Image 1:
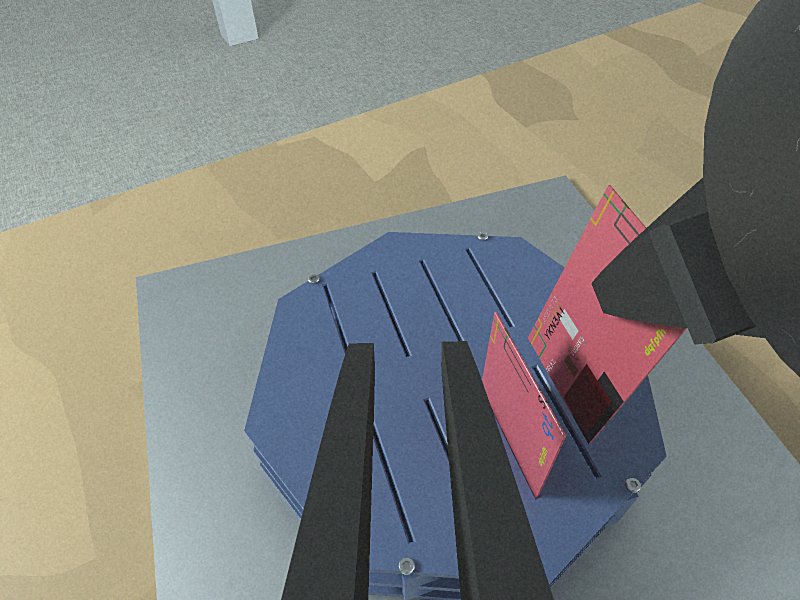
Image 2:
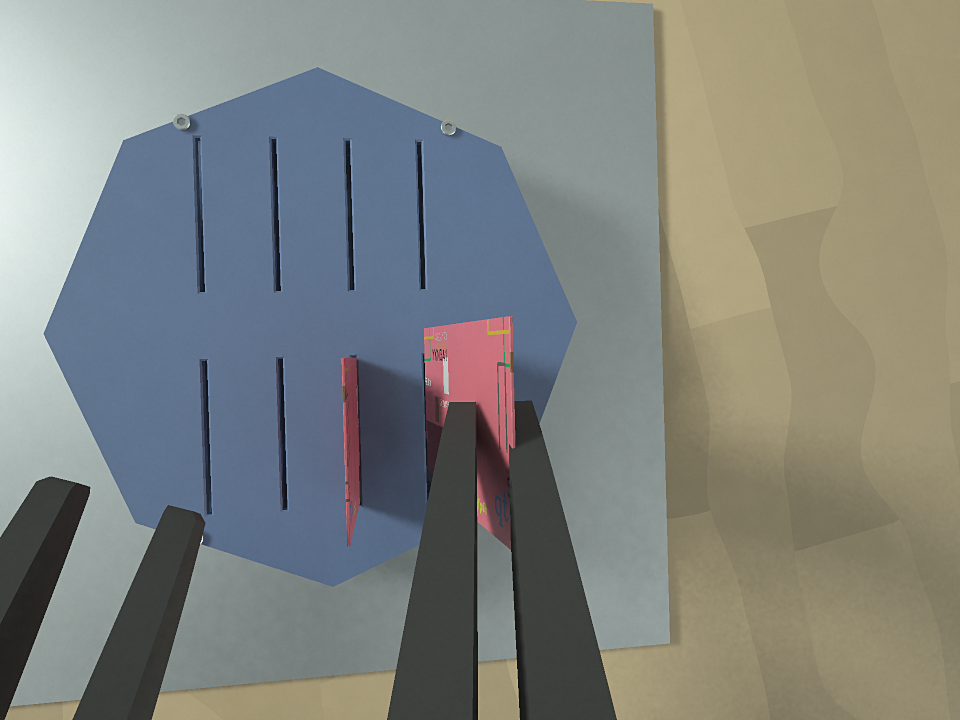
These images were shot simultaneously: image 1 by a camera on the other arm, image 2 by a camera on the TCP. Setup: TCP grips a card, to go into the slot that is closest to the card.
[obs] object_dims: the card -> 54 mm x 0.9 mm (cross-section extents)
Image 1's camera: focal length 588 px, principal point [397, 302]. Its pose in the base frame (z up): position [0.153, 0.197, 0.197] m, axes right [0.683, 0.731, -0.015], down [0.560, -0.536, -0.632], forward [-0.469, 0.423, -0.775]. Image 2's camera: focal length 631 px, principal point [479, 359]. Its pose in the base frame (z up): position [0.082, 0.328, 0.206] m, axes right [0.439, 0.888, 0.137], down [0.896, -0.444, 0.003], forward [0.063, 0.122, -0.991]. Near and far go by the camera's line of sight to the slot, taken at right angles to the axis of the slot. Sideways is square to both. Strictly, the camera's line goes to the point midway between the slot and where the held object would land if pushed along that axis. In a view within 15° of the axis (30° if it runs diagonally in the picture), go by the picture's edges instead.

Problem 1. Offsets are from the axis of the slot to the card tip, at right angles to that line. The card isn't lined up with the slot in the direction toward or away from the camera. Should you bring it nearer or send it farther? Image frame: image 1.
Nearer
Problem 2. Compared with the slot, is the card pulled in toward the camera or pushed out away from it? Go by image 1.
Pushed out
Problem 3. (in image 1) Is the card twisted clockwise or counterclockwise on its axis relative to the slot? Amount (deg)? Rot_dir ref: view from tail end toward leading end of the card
0 degrees
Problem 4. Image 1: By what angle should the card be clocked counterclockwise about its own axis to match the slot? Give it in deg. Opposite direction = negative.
0
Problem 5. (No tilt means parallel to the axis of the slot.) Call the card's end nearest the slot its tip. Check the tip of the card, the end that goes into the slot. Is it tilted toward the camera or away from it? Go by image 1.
Toward the camera
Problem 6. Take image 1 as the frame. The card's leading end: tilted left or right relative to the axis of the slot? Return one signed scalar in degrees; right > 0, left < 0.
-8
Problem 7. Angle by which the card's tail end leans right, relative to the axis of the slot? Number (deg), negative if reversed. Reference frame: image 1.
8
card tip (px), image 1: [556, 387]
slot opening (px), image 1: [564, 418]
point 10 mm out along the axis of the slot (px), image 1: [569, 406]
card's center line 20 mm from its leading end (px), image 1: [574, 360]
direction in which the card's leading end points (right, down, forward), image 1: [-0.16, 0.65, 0.74]
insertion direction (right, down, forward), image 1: [0.01, 0.63, 0.78]
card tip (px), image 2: [426, 404]
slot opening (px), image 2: [427, 428]
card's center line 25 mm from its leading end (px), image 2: [444, 410]
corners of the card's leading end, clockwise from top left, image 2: [423, 332], [426, 332], [430, 475], [427, 475]
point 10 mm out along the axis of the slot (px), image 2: [429, 431]
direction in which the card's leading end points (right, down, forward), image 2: [-0.31, -0.01, 0.95]
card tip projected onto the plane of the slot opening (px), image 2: [425, 402]
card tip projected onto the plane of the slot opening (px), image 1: [552, 399]
